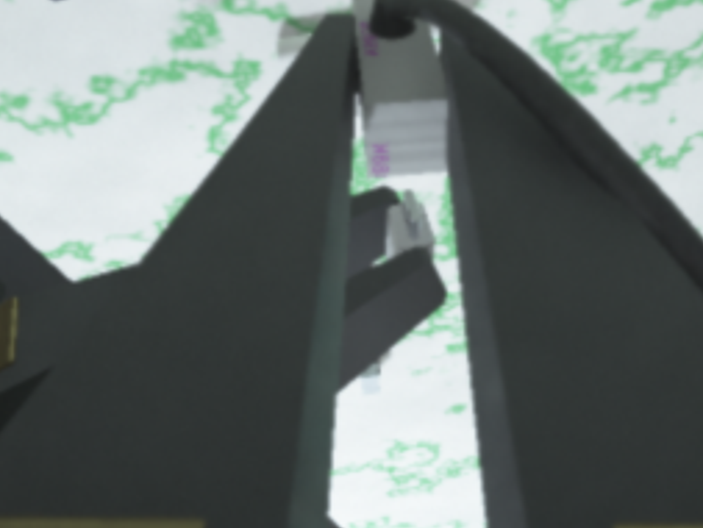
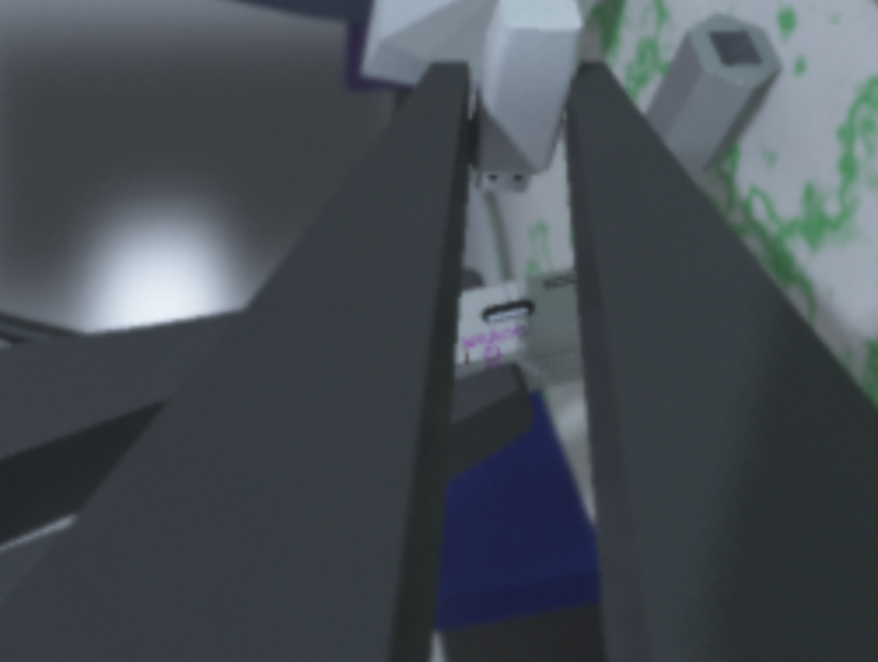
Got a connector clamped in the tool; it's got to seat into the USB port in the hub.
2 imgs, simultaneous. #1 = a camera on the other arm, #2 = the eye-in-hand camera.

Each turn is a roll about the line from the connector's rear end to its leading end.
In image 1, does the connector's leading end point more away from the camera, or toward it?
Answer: Toward

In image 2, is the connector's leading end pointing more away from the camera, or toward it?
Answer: Away

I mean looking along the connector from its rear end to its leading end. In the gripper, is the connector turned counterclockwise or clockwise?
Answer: Counterclockwise
